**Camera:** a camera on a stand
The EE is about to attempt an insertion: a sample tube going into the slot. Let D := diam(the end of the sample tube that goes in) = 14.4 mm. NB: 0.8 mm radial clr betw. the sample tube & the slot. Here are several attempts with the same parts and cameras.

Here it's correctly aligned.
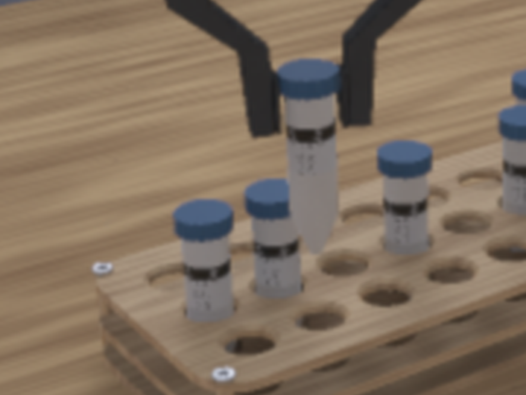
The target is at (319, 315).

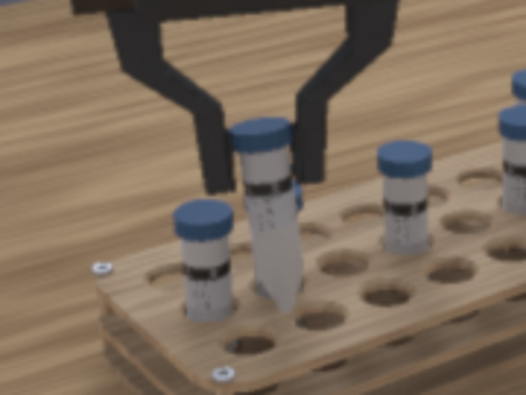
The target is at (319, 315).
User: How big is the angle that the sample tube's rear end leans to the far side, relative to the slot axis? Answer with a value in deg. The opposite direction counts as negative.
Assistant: +7
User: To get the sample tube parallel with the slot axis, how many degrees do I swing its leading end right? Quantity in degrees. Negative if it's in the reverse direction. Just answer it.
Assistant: -5
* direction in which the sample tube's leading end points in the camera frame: [0.12, 0.95, 0.28]
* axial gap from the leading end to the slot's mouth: 3.5 mm
